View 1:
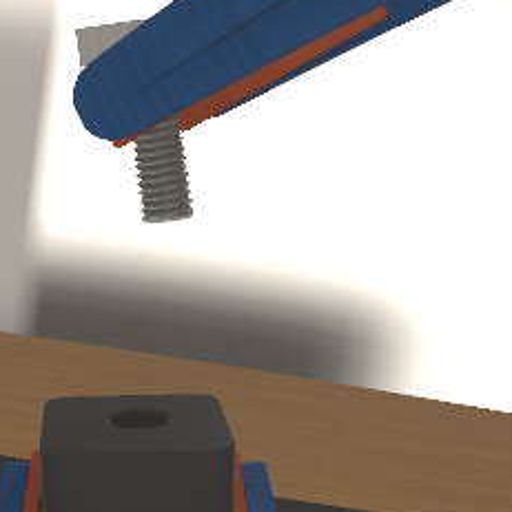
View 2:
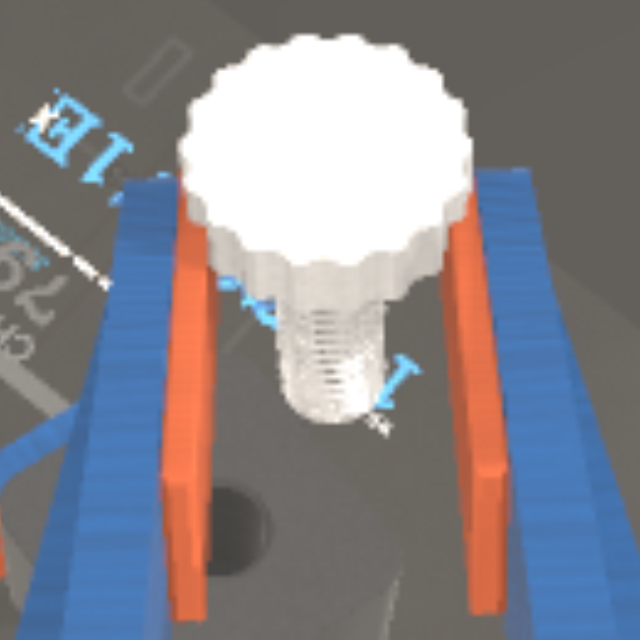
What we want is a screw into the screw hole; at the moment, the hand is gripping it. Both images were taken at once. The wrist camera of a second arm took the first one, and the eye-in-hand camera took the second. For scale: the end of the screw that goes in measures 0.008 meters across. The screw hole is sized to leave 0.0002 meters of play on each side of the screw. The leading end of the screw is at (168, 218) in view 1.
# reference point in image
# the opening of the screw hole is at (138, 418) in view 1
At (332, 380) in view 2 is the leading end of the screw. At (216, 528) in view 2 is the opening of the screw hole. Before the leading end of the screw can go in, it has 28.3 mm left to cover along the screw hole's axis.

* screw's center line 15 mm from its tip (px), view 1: (155, 116)
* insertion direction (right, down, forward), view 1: [0.03, 0.94, 0.34]
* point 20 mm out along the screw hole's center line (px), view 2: (220, 424)
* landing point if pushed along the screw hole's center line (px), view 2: (313, 532)
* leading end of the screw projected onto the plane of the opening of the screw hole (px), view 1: (169, 404)
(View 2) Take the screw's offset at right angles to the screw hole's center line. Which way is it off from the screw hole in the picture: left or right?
Right
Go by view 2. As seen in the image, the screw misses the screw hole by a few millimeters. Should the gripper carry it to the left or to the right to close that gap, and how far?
To the left, 8 mm
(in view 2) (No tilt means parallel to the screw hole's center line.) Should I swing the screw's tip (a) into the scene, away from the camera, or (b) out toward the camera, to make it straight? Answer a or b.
a
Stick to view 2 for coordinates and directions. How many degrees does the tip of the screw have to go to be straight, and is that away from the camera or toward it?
5°, away from the camera
